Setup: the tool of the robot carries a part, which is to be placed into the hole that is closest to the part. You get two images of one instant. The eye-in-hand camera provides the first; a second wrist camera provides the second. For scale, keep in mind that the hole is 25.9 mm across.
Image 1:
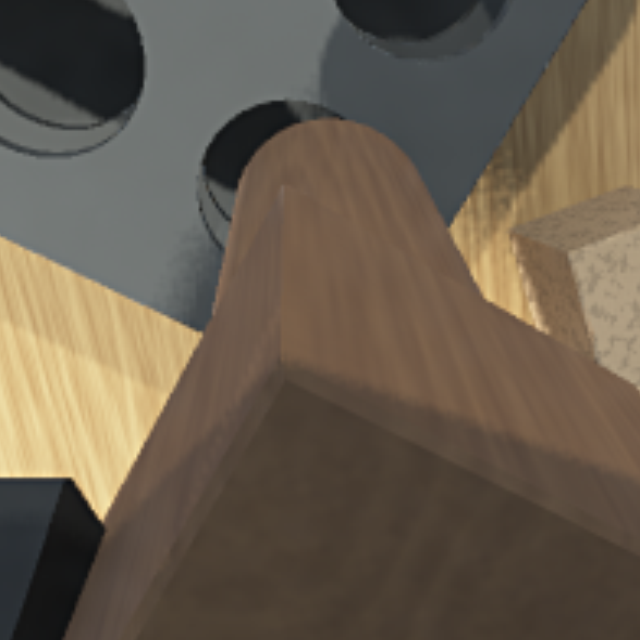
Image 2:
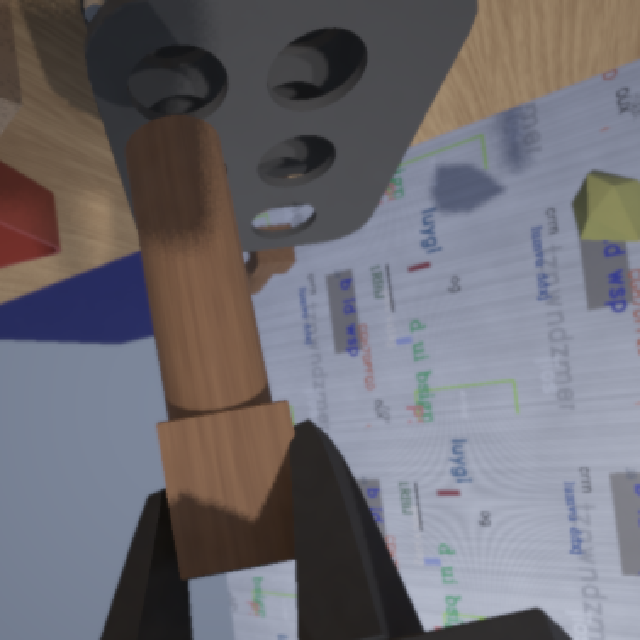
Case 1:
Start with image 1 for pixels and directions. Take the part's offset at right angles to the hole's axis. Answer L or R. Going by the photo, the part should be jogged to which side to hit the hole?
L

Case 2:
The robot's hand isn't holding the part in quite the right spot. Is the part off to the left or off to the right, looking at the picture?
It's off to the right.
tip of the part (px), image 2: (173, 151)
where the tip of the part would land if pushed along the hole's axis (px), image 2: (166, 99)
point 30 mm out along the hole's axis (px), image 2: (192, 194)
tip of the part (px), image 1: (333, 219)
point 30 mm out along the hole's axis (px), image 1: (304, 260)
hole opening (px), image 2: (178, 89)

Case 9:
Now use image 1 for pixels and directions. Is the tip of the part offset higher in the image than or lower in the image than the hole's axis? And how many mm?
1 mm higher
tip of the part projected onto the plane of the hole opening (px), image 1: (325, 190)
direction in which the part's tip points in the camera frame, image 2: [-0.18, -0.97, 0.17]

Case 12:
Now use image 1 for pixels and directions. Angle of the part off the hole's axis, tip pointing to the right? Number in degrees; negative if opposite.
+2

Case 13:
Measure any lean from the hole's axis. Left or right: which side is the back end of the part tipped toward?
Left
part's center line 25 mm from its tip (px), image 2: (189, 240)

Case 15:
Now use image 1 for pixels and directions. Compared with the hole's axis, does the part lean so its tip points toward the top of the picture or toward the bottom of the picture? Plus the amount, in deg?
2° down
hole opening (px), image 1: (293, 196)

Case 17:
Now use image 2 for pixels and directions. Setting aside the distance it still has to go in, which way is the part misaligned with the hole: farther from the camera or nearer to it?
Farther

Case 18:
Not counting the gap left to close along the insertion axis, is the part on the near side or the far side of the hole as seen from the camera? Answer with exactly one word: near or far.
far

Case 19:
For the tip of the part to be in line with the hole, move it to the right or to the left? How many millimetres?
3 mm right
